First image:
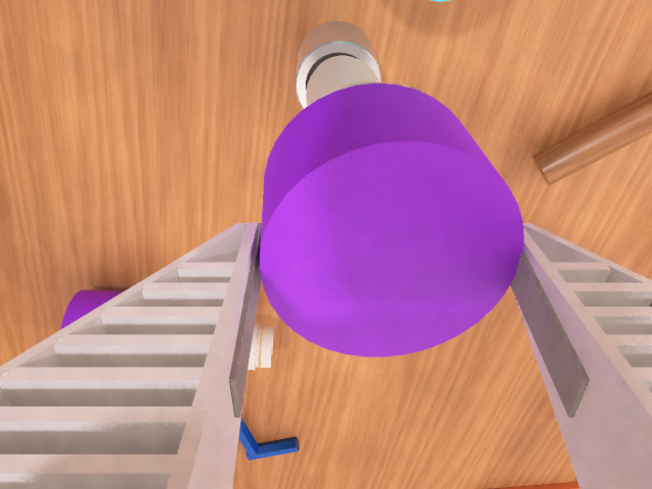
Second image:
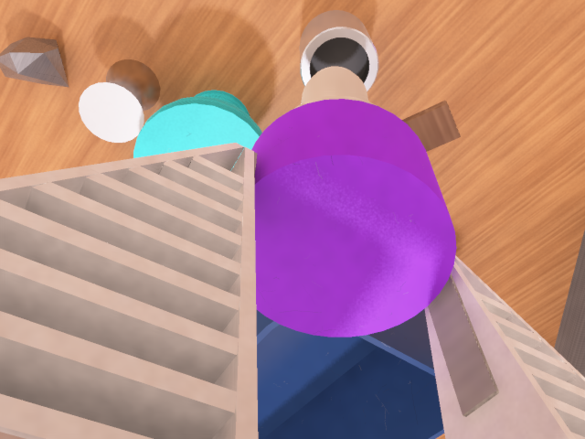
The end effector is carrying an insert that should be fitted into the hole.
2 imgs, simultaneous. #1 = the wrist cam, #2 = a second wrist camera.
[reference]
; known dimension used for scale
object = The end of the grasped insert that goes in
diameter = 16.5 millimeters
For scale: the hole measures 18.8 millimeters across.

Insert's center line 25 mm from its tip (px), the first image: (351, 123)
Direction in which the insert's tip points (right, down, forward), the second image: [0.07, -0.56, 0.83]
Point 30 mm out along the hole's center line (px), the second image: (348, 104)
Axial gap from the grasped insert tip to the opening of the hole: 12 mm
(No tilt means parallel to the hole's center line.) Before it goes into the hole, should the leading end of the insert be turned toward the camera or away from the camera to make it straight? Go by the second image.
toward
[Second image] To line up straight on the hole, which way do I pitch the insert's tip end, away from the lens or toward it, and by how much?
Toward the lens, 2°
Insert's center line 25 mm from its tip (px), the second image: (335, 127)
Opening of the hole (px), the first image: (338, 86)
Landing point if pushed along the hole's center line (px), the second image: (331, 79)
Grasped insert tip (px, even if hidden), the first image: (340, 86)
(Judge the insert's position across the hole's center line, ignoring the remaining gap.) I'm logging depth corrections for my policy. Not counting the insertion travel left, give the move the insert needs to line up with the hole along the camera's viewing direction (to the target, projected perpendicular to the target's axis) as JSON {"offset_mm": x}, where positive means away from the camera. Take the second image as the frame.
{"offset_mm": -3}
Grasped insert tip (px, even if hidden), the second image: (334, 93)
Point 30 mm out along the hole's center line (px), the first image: (342, 128)
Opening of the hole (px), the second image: (339, 68)
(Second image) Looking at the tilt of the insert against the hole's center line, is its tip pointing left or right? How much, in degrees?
3 degrees right
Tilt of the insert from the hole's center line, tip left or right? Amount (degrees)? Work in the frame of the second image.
3 degrees right
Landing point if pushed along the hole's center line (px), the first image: (339, 71)
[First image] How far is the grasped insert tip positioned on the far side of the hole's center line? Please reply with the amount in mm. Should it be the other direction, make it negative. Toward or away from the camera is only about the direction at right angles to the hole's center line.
-4
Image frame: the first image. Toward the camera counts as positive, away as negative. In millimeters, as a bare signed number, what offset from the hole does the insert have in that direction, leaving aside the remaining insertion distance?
4
